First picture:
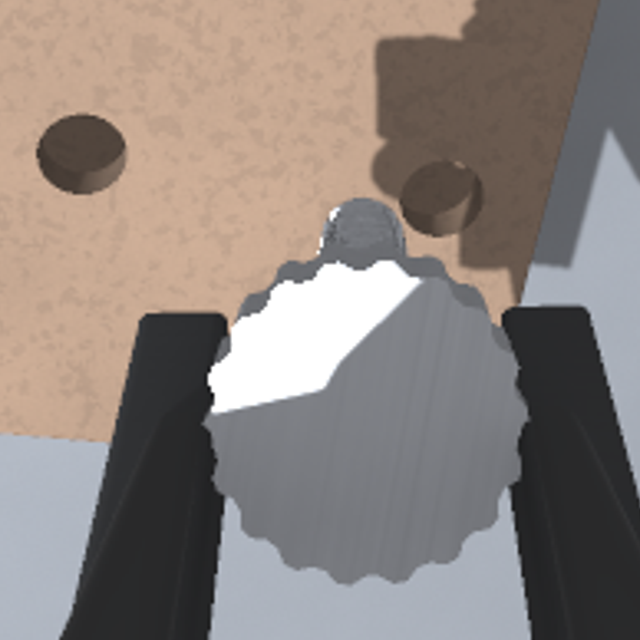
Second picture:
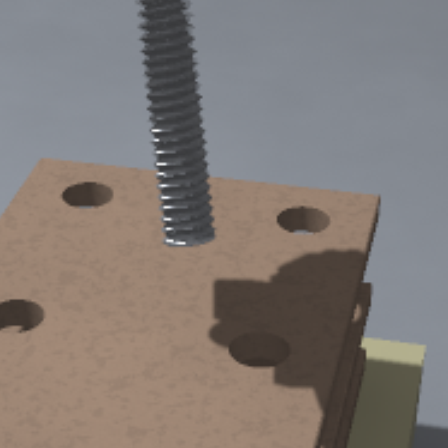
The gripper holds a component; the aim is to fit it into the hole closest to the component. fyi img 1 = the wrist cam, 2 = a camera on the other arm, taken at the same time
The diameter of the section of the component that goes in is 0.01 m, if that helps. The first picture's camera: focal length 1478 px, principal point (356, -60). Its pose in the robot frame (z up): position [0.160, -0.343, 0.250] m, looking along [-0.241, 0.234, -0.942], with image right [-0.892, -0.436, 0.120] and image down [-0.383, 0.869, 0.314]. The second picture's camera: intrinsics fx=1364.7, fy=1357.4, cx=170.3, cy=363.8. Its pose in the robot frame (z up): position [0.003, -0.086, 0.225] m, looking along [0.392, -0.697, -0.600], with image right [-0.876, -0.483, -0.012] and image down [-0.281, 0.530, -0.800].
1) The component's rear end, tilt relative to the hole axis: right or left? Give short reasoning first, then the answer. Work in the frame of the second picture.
Tip at (189, 240)
30 mm back along its center line: (171, 74)
If it were straight, that would be at (188, 88)
The difference has a component of 19.7 px left
At about 5.86 px/mm, that's 19.7 / 5.86 = 3.4 mm
Its rear end leans asin(3.4 / 30) = 7° that way, so its tip points right
Final answer: left
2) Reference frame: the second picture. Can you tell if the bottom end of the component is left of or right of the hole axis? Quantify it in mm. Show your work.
Tip at (189, 240), hole at (259, 349)
Gap along the axis ≈ 19.6 mm
Pushed straight in, it lands at (189, 328)
Its miss has a component of 70.0 px left
Scale that way ≈ 5.34 px/mm
Offset = 70.0 / 5.34 = 13.1 mm
Final answer: left, 13.1 mm
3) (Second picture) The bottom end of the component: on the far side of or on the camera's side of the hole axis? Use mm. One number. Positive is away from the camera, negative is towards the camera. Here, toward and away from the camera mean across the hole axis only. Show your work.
The second picture: tip at (189, 240), hole at (259, 349)
The first picture: tip at (362, 237), hole at (441, 199)
Let g be the gap along the axis, d the offset away from the second picture's camera, and s the offset to the right in the second picture
s ≈ -13.1 mm
In the second picture it looks 19.3 mm out along the axis: 0.81 g + 0.59 d + 0.02 s = 19.3
In the first picture it looks 1.0 mm out along the axis: 0.5 g - 0.82 d + 0.27 s = 1.0
Solving: g = 19.5 mm, d = 6.4 mm
Final answer: 6.4
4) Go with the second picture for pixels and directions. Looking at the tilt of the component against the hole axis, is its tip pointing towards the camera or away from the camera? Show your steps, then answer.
If it were straight, the component would be seen about 58° from end-on
It's seen about 77° from end-on
Its rear end leans 77 - 58 = 19° away from the camera, so its tip points towards the camera
Final answer: towards
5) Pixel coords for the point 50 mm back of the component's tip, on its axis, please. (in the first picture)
(364, 357)
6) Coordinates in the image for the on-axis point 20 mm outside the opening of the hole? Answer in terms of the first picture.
(470, 278)
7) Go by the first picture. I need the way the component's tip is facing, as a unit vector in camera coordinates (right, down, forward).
[0.00, 0.00, 1.00]
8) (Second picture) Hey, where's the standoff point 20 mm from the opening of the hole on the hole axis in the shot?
(262, 258)
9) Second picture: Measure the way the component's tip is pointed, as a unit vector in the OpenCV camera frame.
[0.11, 0.94, 0.31]
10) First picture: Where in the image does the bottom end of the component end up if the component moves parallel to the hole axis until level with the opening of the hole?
(344, 162)
